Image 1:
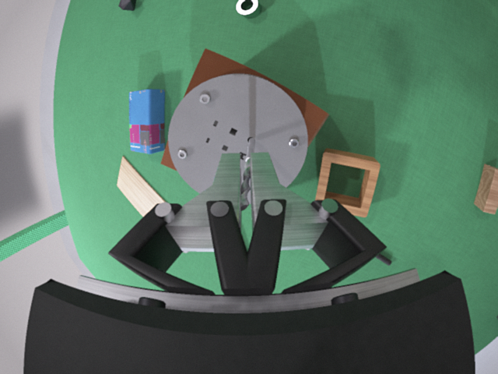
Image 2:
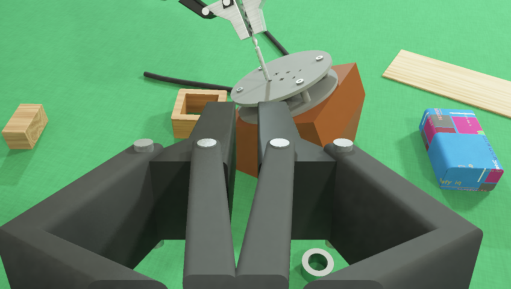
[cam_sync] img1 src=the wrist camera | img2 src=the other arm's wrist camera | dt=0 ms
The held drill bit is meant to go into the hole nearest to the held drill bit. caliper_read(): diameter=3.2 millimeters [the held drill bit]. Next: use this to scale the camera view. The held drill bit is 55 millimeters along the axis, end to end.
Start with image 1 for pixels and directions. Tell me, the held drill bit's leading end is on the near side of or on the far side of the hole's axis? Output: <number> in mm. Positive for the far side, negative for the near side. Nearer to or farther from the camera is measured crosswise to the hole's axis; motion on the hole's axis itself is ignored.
-0.2
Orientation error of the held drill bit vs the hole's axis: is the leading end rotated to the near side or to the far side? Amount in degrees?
0°
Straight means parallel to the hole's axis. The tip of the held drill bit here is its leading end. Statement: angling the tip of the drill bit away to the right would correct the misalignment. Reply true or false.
false
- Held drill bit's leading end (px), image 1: x=252, y=140
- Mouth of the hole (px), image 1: x=250, y=140
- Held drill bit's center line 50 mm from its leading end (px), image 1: x=244, y=197
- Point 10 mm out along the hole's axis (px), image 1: x=250, y=147
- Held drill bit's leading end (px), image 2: x=268, y=80
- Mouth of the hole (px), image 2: x=269, y=81
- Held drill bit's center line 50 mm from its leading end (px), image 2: x=244, y=11
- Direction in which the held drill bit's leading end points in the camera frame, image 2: [0.32, 0.82, 0.47]
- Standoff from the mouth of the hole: 1.1 mm
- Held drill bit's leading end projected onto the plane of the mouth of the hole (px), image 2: x=268, y=81
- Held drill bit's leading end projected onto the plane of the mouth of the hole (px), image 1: x=252, y=139
